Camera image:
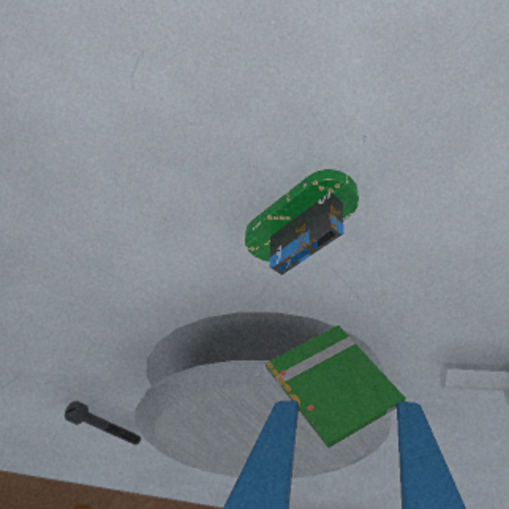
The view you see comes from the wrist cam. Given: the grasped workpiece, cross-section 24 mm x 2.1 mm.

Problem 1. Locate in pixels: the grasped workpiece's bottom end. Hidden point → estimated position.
(302, 345)
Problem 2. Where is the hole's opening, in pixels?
(305, 252)
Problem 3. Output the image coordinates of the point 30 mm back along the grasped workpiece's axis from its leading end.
(363, 417)
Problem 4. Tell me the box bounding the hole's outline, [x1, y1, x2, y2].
[276, 230, 336, 272]
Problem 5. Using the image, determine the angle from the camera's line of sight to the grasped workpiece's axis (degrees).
53 degrees
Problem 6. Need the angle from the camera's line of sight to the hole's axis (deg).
48 degrees
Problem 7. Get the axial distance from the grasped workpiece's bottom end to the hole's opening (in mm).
38 mm
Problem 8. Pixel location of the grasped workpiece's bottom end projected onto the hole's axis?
(304, 353)
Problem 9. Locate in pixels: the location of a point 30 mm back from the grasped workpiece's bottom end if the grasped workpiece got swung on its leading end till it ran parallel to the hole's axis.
(302, 443)
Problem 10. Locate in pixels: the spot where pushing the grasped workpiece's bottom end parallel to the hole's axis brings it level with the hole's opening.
(303, 243)
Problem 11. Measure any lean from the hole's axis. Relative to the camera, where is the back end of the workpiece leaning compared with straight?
Toward the camera
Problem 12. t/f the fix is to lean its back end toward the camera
false
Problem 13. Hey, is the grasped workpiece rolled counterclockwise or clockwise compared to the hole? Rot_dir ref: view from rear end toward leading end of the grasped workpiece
clockwise
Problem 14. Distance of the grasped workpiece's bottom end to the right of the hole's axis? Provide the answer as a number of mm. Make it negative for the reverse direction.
-1
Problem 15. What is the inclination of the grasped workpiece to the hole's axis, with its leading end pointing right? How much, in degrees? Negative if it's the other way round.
-31
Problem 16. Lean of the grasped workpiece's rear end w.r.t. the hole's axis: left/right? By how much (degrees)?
right, 31 degrees
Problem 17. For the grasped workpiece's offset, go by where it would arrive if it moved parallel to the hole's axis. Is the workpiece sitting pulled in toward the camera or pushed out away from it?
Pulled in toward the camera, 4 mm.
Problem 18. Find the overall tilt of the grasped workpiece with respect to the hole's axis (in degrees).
33 degrees
